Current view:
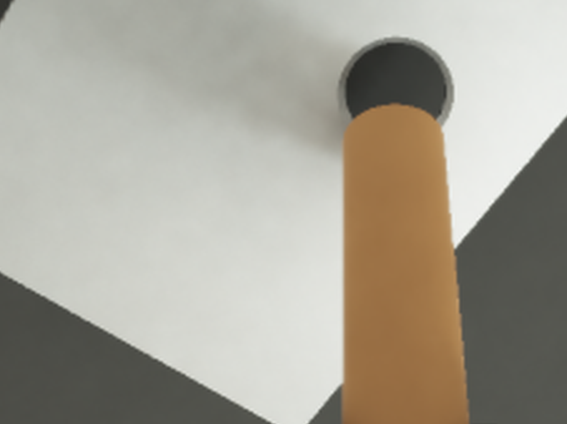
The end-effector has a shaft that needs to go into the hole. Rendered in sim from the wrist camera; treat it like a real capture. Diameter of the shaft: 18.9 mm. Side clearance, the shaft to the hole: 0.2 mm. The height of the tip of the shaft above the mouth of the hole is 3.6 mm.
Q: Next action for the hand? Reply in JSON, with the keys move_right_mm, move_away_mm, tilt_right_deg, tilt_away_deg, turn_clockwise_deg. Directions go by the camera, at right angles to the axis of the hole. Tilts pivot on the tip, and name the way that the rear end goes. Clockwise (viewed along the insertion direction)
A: {"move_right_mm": 1.7, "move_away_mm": -6.8, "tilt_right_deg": 4, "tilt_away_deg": -25, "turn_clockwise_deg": 0}
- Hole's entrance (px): (396, 95)
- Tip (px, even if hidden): (393, 137)
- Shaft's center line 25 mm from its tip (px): (397, 240)
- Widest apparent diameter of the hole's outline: 103 px
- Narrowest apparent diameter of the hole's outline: 99 px
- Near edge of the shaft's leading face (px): (386, 105)
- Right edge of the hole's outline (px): (446, 87)
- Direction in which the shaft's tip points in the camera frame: [-0.04, -0.79, 0.62]
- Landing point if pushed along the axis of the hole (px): (392, 130)
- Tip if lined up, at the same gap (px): (397, 100)
